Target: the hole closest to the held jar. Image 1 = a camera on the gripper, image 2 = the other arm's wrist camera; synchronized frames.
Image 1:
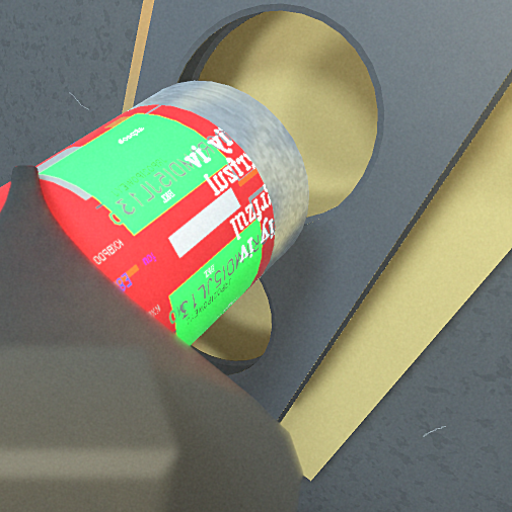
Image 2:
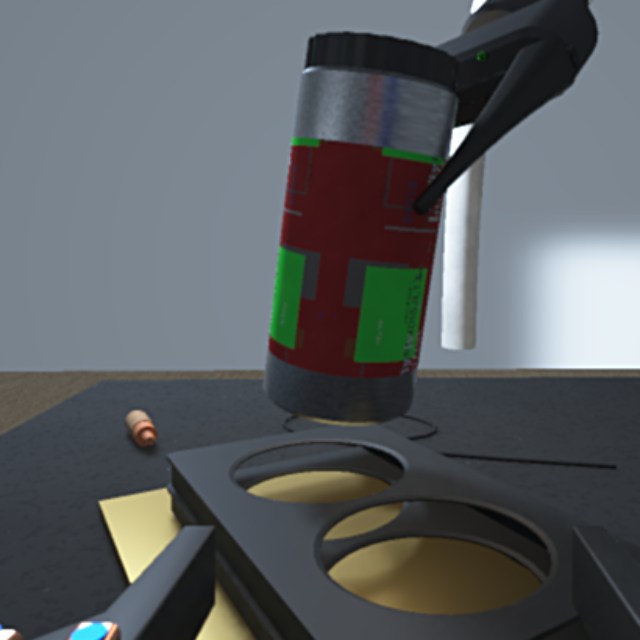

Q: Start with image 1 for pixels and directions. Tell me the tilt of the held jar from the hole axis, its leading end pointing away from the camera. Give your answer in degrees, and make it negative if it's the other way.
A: -5
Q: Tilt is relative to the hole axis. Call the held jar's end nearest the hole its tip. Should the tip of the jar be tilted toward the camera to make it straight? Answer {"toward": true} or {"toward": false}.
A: {"toward": false}
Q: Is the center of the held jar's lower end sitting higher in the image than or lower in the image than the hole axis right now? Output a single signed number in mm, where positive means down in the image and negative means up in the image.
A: +8.0
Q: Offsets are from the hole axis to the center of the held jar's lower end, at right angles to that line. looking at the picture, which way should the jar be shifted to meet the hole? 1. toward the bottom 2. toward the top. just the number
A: 2
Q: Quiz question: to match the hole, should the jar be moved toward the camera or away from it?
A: Toward it
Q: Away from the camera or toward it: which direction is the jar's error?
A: Away from the camera.
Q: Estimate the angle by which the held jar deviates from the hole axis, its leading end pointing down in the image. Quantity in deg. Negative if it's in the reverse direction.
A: -8
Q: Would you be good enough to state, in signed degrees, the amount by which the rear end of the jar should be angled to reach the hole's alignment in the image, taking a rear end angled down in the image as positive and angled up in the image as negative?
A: -8°
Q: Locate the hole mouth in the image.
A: (256,132)
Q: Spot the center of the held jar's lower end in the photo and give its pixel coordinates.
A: (209,181)
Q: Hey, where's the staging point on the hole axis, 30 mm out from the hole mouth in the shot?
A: (206,154)
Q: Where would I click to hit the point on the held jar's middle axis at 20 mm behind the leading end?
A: (171,210)
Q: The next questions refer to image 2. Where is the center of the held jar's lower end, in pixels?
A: (338,396)
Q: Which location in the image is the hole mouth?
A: (320,466)
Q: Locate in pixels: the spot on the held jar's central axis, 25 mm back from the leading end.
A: (345,340)
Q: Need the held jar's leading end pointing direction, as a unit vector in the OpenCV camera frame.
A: [-0.14, 0.98, 0.13]
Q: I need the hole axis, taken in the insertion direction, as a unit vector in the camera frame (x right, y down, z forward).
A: [-0.01, 1.00, 0.02]
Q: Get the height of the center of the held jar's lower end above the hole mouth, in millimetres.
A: 31.4
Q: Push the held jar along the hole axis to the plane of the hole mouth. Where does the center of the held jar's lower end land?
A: (337,468)
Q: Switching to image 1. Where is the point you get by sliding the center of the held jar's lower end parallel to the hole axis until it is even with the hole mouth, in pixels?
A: (261,155)
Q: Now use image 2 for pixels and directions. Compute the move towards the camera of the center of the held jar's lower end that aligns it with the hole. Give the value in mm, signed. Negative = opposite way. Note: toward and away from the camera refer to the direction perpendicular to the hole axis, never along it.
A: -3.8
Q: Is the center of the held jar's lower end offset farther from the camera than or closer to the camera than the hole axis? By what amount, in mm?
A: 3.8 mm closer
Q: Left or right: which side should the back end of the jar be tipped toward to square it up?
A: Left
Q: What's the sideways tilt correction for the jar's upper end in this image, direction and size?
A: Left, 7°
